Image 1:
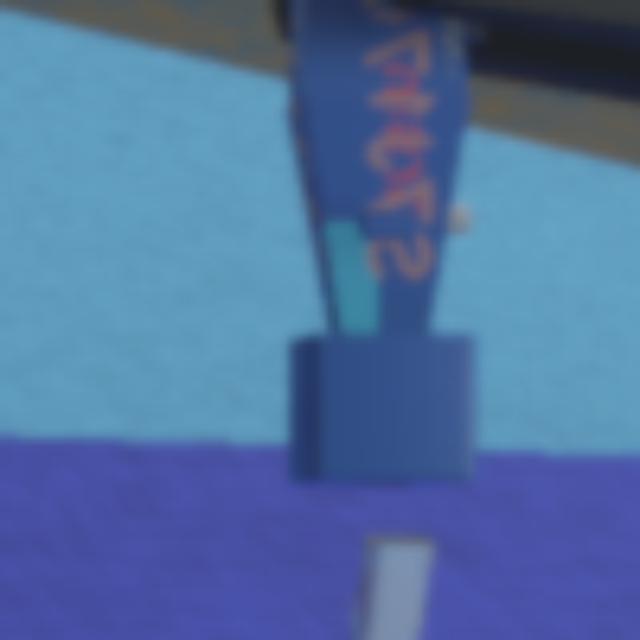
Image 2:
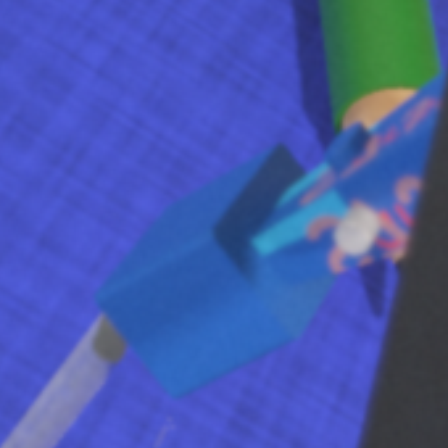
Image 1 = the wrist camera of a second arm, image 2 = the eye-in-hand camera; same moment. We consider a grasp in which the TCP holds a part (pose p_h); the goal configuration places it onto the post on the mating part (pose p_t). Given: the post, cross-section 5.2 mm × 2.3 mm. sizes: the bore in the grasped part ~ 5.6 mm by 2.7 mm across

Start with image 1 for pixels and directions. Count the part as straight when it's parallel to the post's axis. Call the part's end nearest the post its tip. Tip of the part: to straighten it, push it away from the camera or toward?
Away
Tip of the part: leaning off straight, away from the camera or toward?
Toward
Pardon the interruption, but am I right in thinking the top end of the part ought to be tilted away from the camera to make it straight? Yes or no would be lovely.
No
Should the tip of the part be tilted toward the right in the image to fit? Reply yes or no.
no
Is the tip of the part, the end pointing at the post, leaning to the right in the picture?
Yes
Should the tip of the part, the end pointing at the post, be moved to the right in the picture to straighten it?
No
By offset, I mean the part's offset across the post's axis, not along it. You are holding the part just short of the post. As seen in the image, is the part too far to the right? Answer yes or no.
No
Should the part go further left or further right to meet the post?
right
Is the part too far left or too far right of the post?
left
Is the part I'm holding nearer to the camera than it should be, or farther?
It's farther than it should be.
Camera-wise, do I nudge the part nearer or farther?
nearer
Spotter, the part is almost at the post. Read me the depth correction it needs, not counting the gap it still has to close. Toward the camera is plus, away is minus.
+1 mm
